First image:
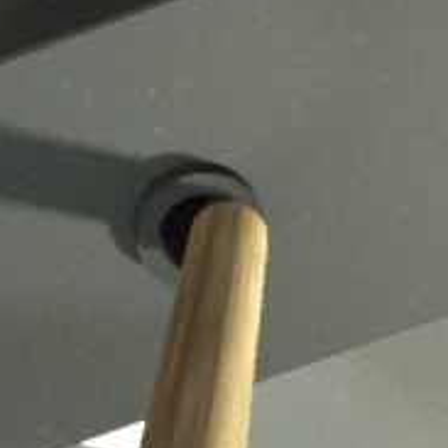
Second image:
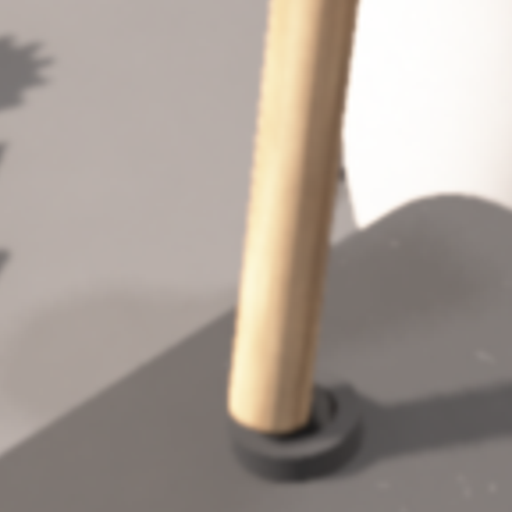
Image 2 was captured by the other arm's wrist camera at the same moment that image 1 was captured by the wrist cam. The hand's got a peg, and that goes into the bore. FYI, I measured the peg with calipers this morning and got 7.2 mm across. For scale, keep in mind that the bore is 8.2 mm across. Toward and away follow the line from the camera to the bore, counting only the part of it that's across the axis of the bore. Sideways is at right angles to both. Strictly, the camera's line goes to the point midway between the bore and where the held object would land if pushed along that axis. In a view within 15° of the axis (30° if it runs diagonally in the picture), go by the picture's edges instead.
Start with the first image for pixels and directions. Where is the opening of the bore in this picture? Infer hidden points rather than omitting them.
[201, 234]

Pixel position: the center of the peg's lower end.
[229, 232]

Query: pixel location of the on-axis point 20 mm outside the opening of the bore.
[240, 336]

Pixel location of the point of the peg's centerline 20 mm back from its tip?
[211, 339]

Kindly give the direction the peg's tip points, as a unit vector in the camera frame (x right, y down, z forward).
[0.16, -0.41, 0.90]

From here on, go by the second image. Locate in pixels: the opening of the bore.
[293, 409]

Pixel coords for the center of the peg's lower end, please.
[268, 415]

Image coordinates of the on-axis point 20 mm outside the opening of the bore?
[266, 230]

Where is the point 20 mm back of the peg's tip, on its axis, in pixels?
[291, 220]

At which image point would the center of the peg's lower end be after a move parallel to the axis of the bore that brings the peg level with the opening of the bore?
[269, 422]

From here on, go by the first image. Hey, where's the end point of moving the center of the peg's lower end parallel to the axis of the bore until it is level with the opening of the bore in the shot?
[228, 228]

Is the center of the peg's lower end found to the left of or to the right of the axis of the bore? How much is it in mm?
2.6 mm right

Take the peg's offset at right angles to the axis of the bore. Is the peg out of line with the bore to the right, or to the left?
right

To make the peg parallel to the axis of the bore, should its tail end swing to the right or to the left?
Right
